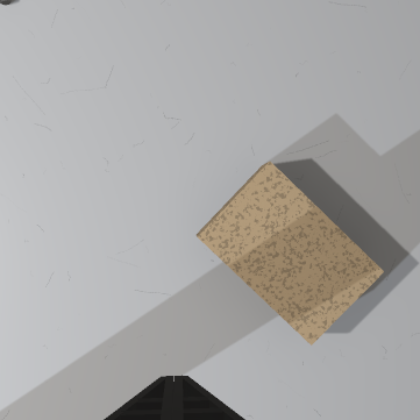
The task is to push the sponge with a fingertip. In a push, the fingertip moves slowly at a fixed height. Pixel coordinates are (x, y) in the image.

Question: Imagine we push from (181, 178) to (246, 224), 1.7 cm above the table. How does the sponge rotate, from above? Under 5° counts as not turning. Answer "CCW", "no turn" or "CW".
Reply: no turn
